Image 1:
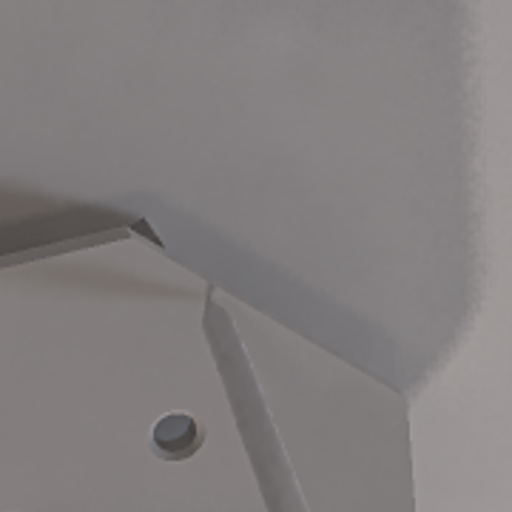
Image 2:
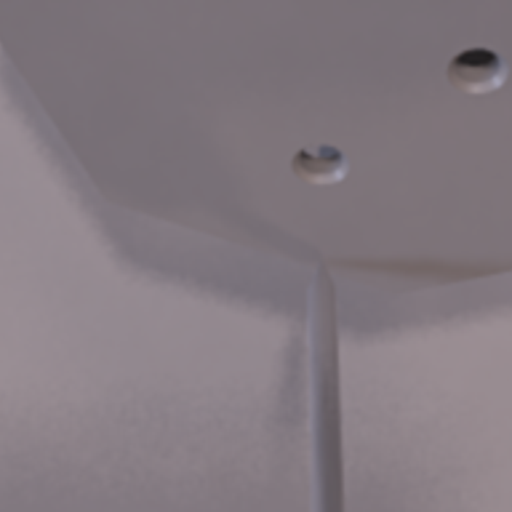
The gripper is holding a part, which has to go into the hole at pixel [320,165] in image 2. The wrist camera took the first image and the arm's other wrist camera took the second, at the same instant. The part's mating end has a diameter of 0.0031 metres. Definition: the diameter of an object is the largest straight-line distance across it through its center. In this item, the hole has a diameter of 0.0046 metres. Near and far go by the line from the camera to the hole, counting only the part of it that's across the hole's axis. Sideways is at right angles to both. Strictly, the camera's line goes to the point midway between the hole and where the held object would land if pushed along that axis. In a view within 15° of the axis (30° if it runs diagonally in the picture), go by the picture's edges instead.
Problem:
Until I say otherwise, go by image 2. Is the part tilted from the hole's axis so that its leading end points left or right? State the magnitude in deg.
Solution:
Left, 2.2 deg

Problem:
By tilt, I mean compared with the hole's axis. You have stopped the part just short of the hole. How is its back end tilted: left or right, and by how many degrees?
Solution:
Right, 2.2°

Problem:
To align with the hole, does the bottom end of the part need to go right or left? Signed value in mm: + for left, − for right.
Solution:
0.4

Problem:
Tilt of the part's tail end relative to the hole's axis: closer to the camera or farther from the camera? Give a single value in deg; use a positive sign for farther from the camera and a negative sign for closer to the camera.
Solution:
-9.3

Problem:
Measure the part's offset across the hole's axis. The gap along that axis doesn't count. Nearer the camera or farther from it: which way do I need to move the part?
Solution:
Nearer the camera.

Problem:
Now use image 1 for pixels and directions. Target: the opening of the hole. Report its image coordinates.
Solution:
(176, 435)

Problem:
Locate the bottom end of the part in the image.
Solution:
(208, 298)

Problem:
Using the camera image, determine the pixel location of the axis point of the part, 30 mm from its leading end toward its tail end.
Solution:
(279, 489)

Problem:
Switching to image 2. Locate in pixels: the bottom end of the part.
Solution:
(321, 262)

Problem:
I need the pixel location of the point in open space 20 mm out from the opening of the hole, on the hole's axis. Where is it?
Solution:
(316, 320)

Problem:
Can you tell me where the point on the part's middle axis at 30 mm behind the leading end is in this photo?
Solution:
(327, 477)

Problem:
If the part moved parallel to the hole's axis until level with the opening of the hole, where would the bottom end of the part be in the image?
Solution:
(321, 261)

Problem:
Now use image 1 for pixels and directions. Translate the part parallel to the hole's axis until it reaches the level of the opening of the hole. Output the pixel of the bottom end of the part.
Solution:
(207, 298)
